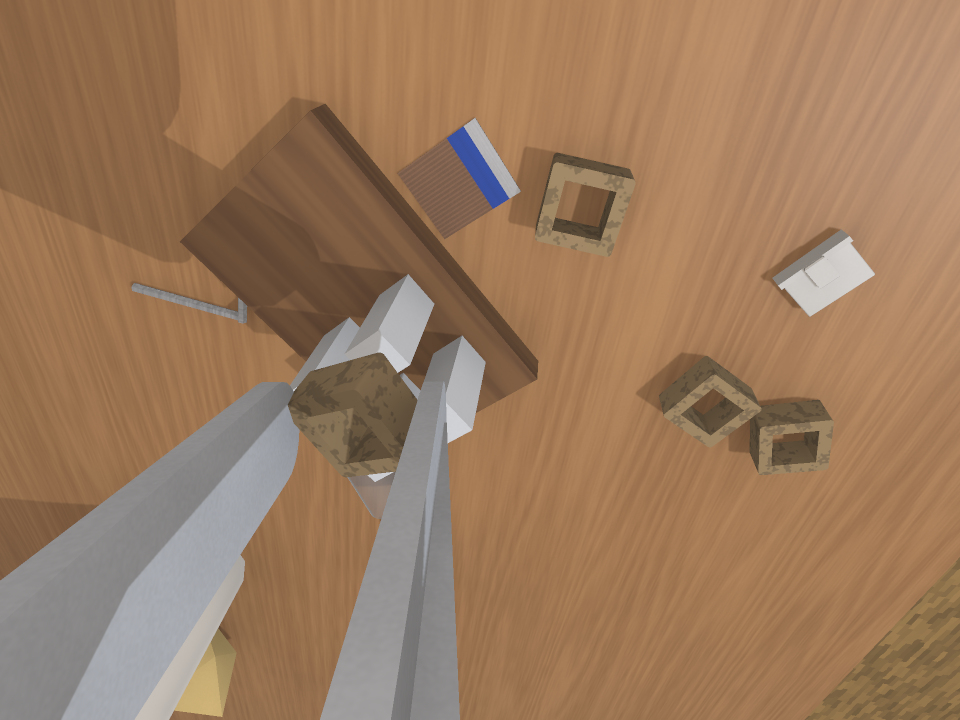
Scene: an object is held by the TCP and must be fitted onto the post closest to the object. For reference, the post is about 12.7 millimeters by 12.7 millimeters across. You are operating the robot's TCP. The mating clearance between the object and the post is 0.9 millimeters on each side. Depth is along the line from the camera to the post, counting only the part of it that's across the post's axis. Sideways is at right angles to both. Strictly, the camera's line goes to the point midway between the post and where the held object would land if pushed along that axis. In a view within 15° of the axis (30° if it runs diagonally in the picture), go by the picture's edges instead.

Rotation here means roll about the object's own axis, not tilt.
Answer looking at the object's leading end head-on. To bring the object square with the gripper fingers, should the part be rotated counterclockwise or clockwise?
Counterclockwise
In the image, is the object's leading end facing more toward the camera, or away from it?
Away
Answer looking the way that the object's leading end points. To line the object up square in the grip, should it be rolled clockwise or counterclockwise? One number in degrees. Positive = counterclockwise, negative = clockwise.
-30.2
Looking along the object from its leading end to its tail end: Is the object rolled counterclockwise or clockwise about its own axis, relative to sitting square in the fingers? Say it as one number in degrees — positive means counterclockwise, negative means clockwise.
-30.2
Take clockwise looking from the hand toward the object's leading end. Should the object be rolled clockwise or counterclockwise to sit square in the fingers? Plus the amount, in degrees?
30.2 degrees clockwise
